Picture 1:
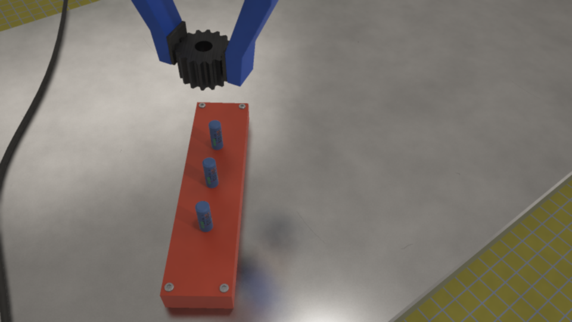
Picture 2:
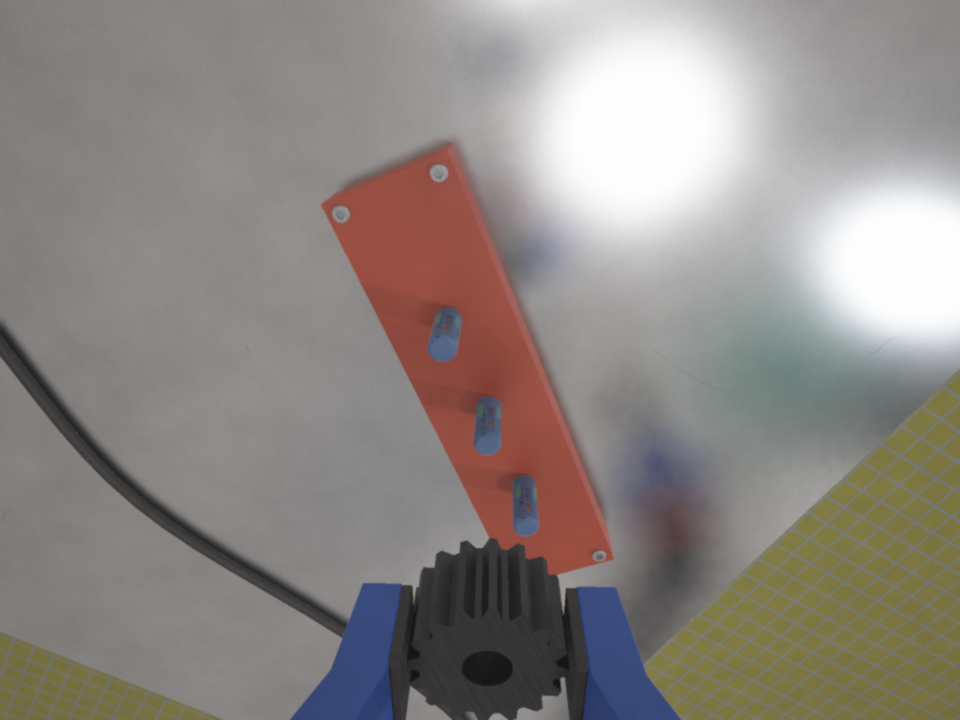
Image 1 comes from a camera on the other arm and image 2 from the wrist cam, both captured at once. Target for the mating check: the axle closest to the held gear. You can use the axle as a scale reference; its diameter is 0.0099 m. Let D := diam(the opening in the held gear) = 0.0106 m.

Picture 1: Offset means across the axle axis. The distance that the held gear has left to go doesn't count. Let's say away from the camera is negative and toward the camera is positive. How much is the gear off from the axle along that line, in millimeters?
-7 mm

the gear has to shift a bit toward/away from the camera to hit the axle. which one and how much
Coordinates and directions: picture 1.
toward, 7 mm

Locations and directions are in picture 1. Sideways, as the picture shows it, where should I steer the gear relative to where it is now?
Further left

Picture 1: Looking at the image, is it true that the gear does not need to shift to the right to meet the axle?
Yes

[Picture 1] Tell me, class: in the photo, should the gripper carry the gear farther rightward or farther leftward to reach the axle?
It should carry it farther leftward.
